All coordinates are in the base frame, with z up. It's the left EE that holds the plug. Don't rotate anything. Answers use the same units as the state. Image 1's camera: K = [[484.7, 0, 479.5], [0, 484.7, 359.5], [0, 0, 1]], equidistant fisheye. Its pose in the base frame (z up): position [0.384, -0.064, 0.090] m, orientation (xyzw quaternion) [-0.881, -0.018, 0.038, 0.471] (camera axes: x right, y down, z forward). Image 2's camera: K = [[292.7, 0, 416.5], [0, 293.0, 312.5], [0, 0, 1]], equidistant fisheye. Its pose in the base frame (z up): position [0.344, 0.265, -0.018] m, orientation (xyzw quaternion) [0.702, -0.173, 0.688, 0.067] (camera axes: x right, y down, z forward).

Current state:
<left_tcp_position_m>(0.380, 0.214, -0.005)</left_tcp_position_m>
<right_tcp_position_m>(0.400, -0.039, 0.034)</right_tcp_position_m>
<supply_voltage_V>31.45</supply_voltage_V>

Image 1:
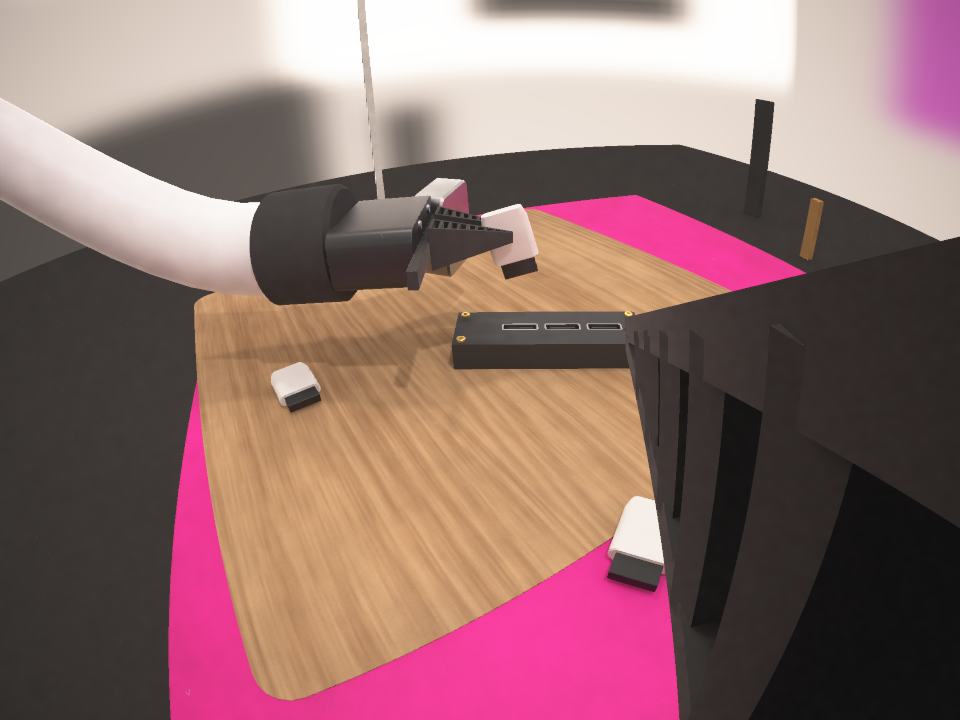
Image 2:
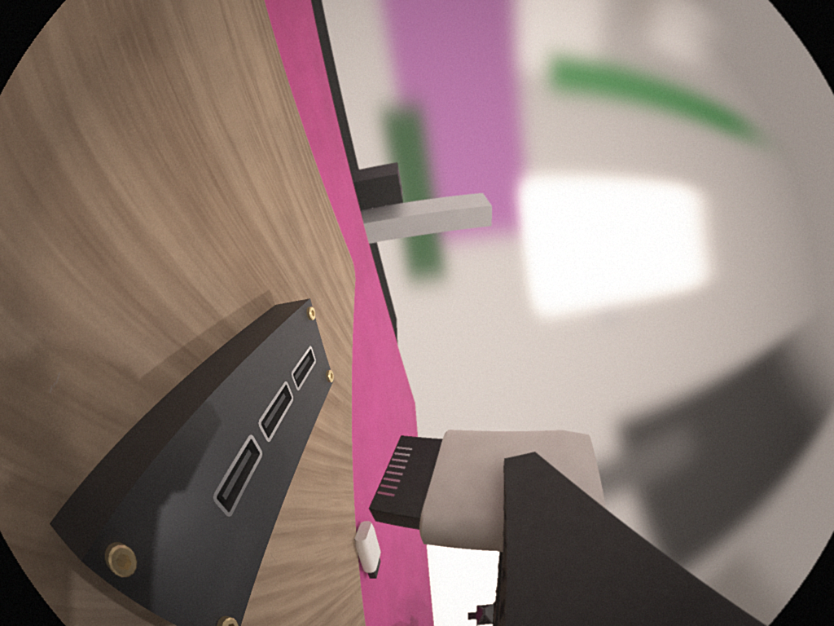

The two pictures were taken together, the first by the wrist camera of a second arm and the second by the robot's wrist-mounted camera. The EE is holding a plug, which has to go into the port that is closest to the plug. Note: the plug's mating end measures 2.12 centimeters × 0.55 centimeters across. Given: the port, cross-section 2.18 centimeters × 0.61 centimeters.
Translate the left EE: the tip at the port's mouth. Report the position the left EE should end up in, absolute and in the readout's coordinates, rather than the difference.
(0.379, 0.215, -0.044)
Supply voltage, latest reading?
31.45 V
